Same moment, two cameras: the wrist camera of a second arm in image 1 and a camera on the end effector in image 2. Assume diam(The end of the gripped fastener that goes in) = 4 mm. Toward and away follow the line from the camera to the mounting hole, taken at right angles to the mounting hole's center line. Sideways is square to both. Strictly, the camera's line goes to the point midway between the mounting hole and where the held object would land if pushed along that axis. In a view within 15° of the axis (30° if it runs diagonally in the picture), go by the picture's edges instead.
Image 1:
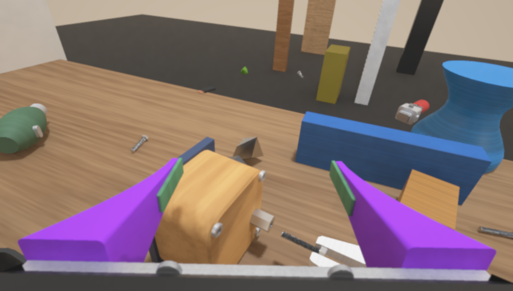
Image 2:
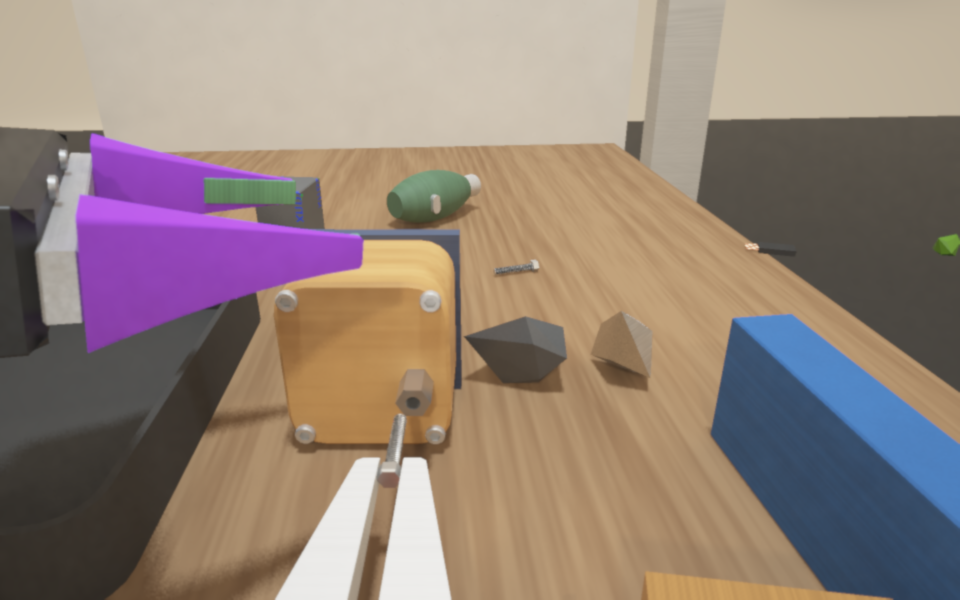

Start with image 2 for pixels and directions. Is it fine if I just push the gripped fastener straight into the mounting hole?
No. Shift the gripped fastener 3 mm to the right. Then push it straight in.

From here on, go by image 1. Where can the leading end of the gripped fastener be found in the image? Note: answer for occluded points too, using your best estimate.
[282, 233]

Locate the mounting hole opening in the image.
[271, 224]

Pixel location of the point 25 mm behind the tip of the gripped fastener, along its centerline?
[323, 253]

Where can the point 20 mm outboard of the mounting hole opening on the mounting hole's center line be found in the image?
[302, 239]

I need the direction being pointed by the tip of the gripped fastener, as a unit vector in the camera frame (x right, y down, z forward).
[-0.87, -0.31, 0.37]

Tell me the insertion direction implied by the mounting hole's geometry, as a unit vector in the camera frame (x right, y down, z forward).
[-0.87, -0.30, 0.38]

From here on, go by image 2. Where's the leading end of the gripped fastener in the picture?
[400, 419]

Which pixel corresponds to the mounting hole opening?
[412, 403]

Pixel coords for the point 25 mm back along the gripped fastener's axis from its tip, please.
[389, 476]

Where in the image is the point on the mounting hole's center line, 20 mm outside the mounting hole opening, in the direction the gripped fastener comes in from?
[405, 443]

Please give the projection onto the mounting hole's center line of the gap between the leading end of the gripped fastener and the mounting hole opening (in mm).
9 mm

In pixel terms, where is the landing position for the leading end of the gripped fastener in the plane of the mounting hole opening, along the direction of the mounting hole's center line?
[403, 402]

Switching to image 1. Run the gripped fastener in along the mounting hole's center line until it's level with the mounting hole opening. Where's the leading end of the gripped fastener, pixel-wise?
[269, 227]
